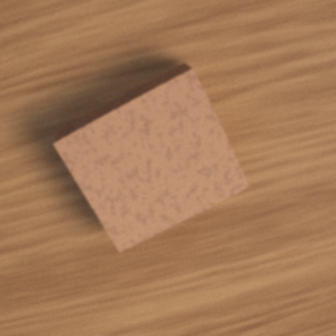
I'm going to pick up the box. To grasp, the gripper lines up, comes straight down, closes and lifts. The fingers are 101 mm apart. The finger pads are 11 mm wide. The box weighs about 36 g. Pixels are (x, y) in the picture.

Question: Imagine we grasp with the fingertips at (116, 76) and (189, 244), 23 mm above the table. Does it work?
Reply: Yes.
